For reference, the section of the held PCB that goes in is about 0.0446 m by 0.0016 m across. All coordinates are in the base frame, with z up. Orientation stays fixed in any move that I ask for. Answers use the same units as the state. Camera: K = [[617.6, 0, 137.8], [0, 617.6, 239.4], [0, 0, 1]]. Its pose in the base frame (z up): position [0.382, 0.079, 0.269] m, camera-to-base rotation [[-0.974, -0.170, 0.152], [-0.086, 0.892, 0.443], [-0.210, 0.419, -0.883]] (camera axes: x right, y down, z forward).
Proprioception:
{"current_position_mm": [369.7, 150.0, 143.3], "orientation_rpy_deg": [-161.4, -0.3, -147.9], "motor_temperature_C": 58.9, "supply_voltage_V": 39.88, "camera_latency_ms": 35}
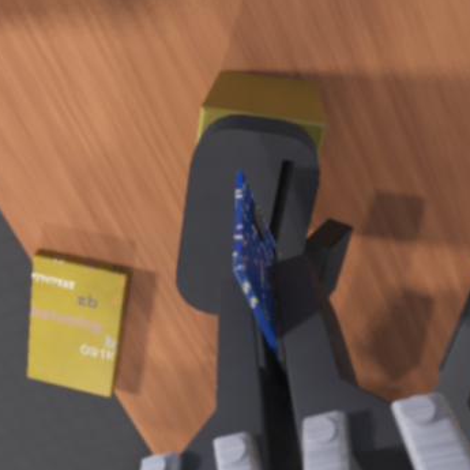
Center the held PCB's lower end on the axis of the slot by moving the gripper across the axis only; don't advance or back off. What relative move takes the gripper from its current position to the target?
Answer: [-0.5, 1.1, 0.0]
